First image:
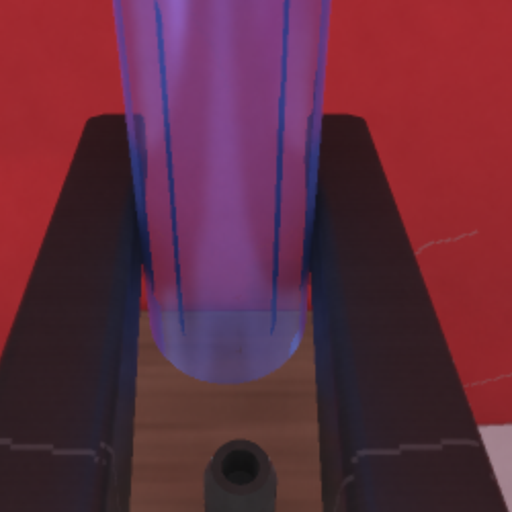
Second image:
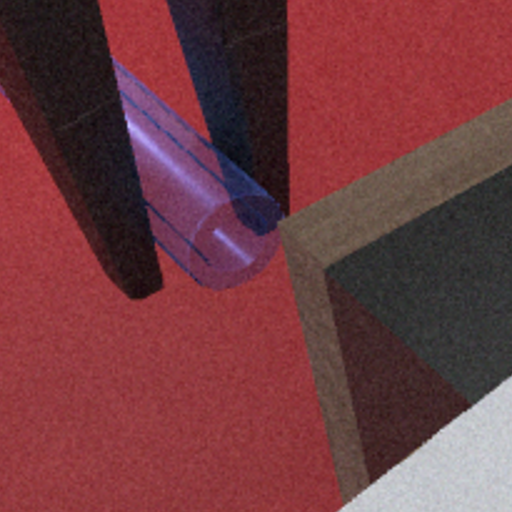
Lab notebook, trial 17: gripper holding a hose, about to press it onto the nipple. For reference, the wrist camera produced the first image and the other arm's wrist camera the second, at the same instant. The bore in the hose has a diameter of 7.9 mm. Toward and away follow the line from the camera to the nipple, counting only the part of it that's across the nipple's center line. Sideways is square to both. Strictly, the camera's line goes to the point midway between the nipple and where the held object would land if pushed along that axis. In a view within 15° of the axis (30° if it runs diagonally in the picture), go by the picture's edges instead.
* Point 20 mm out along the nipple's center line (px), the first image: [242, 363]
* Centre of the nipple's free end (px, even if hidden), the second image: [380, 359]
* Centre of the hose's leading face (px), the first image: [227, 315]
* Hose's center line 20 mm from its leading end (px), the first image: [224, 157]
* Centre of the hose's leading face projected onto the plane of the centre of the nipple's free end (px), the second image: [370, 365]
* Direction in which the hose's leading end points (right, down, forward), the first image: [0.01, 0.67, 0.74]
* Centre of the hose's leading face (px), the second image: [237, 242]
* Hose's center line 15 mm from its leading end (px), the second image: [172, 181]
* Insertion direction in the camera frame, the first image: [0.00, 0.68, 0.73]
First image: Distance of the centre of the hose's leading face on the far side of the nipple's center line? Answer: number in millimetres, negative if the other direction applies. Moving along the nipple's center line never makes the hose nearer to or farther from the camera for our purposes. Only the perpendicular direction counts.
0.0
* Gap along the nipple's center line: 27.5 mm
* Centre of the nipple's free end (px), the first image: [240, 466]
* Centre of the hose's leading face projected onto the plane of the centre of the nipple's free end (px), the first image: [227, 466]
